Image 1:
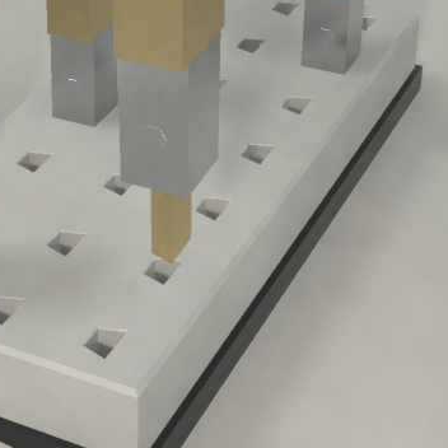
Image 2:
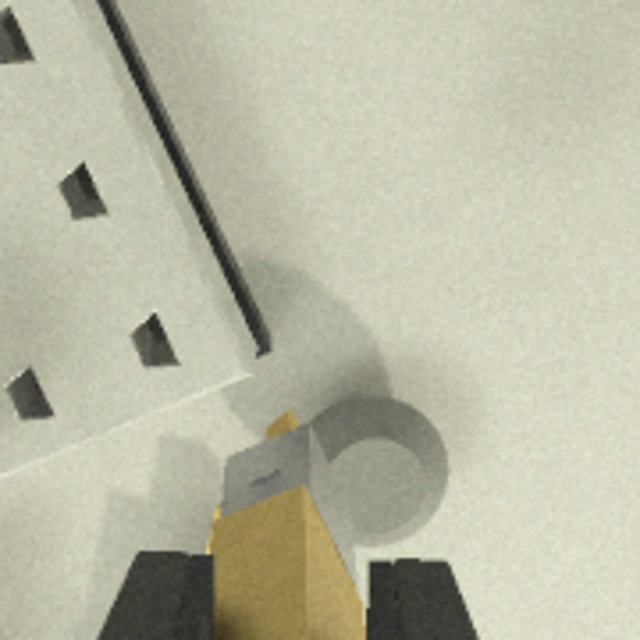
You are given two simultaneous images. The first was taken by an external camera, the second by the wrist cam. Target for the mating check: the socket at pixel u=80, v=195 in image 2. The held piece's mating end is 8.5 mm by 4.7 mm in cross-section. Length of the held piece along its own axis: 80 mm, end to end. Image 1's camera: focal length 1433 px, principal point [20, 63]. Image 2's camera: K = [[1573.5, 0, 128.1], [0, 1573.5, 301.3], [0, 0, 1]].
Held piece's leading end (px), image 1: [169, 248]
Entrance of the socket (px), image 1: [161, 268]
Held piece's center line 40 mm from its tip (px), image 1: [169, 51]
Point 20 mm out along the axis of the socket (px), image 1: [162, 190]
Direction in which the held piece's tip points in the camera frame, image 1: [0.05, 0.88, 0.48]
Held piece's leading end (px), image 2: [288, 437]
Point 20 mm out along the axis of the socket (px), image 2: [62, 218]
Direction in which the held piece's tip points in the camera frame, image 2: [0.10, -0.28, 0.95]
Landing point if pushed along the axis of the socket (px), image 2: [291, 366]
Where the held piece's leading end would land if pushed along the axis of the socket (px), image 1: [166, 407]
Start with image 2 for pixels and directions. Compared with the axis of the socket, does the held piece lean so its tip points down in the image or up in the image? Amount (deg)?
Up, 2°
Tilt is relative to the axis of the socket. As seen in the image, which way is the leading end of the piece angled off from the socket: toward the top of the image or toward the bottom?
top
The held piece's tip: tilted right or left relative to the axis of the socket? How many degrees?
Left, 1°
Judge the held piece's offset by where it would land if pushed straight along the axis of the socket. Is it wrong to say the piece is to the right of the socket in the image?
No
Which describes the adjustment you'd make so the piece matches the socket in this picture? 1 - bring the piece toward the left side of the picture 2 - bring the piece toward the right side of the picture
1
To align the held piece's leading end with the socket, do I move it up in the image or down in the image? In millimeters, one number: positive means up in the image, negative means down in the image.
29
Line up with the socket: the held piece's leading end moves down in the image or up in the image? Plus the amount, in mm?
Up, 29 mm
